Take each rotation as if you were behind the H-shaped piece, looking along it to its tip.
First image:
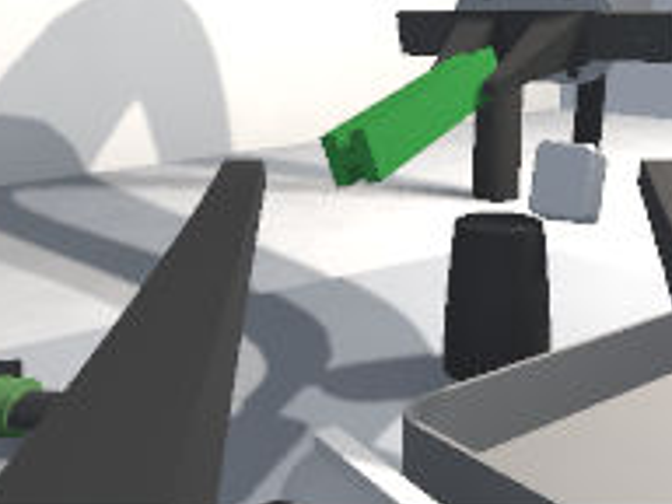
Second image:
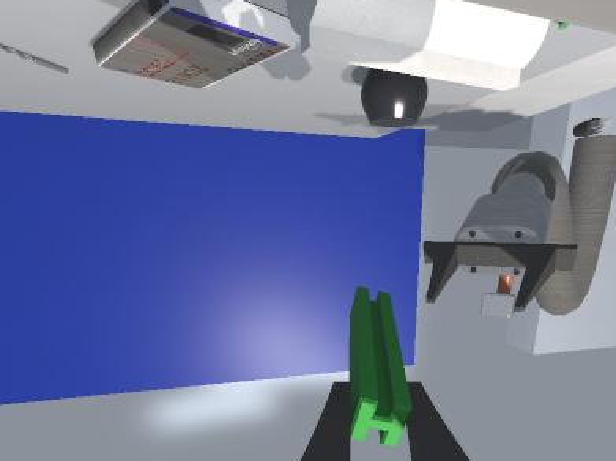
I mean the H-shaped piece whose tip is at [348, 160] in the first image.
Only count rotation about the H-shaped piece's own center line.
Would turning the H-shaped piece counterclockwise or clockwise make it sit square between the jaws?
counterclockwise
